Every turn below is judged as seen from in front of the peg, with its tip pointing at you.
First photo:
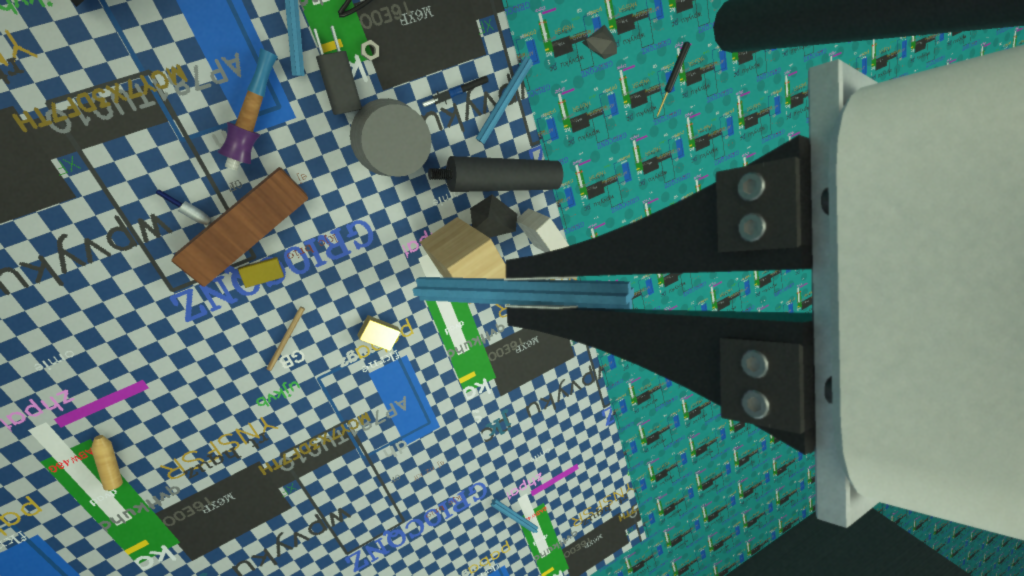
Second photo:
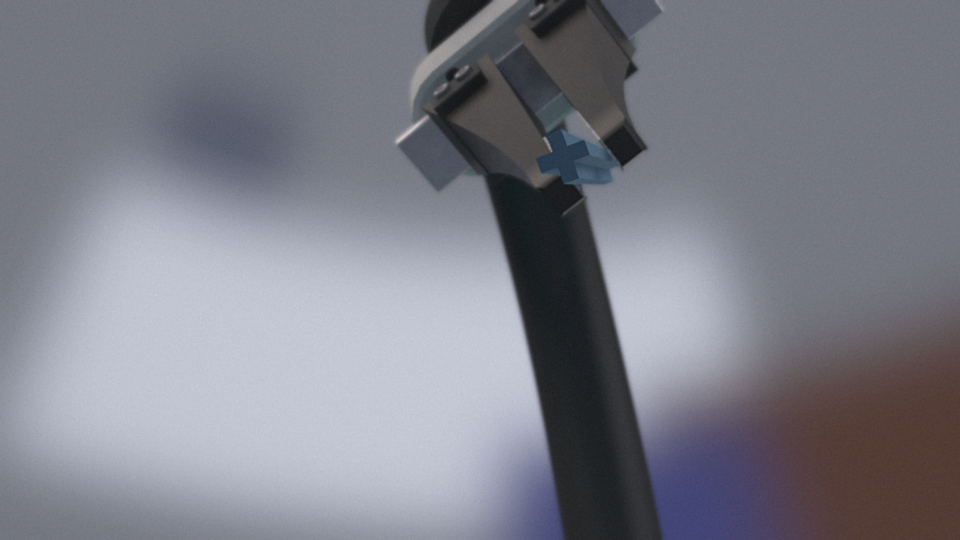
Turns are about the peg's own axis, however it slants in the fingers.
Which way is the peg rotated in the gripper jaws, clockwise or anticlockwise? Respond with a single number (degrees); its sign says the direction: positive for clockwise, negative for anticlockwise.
17.5
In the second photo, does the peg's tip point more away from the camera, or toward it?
Toward
